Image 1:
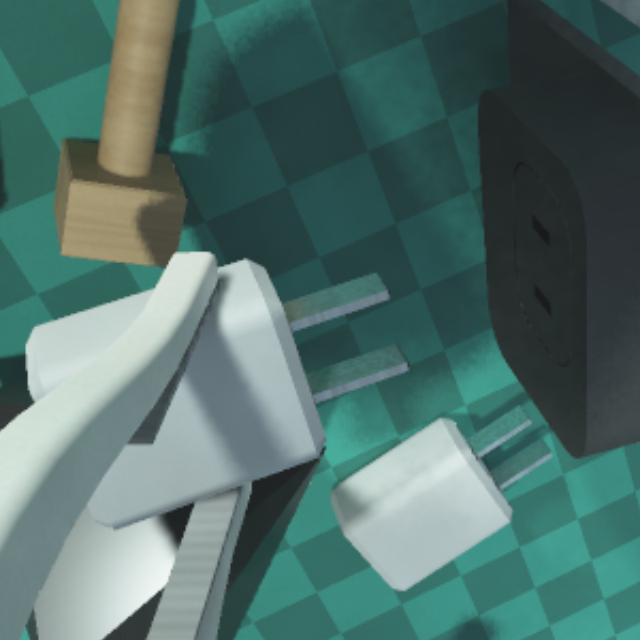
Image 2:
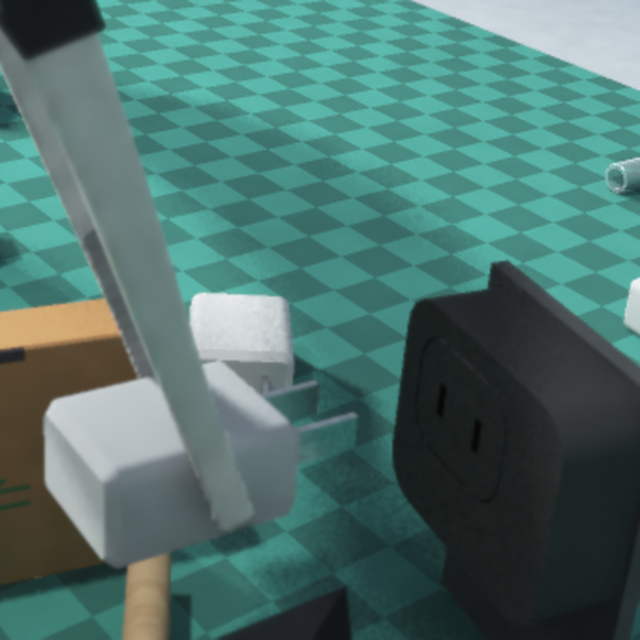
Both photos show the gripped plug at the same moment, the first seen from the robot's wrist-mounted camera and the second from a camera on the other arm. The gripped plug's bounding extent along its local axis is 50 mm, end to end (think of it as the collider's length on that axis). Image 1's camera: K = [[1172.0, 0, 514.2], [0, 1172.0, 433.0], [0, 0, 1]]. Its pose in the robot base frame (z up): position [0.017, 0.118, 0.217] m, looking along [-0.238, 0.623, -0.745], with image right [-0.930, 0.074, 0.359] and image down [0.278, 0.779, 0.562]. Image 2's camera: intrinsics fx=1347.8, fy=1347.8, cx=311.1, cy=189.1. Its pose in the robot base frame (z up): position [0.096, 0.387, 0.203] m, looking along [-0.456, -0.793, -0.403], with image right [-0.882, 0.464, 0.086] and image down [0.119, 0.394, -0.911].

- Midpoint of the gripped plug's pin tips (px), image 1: [395, 321]
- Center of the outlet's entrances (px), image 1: [541, 265]
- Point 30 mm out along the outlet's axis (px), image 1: [361, 306]
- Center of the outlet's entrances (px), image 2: [458, 418]
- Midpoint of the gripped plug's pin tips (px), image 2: [336, 412]
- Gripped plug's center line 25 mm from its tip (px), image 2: [213, 446]
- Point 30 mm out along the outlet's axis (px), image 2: [316, 447]
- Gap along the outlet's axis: 26.5 mm
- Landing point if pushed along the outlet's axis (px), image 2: [462, 388]
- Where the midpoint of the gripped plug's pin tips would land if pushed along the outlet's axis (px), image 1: [557, 283]

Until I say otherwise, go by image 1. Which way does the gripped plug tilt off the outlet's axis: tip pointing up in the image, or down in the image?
Up

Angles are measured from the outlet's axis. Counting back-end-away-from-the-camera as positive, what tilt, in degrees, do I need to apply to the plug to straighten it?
-3.2 degrees

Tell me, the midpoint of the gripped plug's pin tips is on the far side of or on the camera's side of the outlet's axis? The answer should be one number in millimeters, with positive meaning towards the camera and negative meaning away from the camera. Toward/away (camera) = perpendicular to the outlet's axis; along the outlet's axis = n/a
5.7

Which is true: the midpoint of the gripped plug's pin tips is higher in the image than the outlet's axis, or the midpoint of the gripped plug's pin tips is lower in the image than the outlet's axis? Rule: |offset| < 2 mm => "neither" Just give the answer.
Lower
